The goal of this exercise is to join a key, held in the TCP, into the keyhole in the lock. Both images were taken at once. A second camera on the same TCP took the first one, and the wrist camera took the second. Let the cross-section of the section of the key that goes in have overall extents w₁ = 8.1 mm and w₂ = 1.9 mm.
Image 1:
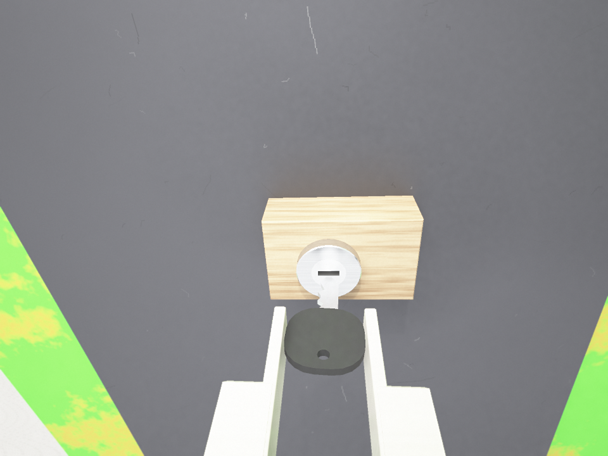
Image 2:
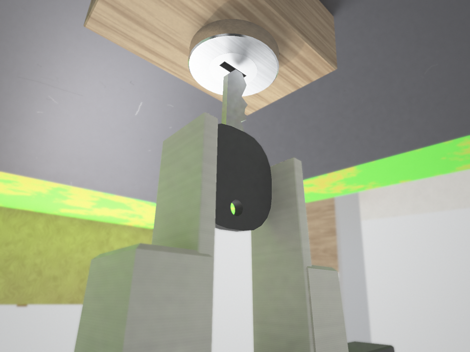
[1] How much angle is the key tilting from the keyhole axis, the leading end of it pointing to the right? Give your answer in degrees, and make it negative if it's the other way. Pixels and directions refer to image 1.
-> 3
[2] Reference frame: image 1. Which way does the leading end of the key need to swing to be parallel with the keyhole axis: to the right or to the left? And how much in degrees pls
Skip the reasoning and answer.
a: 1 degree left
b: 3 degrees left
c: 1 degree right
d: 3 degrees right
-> b
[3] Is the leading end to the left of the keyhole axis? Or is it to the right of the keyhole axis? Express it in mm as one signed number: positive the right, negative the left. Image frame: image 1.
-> 0.0
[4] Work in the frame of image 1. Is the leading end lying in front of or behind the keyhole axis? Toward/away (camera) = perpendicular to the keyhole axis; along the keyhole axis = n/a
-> behind
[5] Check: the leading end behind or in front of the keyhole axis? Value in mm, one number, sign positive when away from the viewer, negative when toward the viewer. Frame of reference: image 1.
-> 1.7
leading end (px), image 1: [328, 279]
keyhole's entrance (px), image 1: [328, 273]
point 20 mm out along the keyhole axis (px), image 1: [328, 307]
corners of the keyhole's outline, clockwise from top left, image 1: [317, 270], [339, 270], [339, 275], [318, 275]
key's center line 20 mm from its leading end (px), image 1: [326, 313]
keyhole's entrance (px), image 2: [233, 70]
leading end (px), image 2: [236, 72]
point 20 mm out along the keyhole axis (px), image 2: [228, 131]
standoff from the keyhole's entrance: 1.8 mm
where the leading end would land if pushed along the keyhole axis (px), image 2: [237, 67]
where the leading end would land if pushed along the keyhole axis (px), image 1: [328, 276]
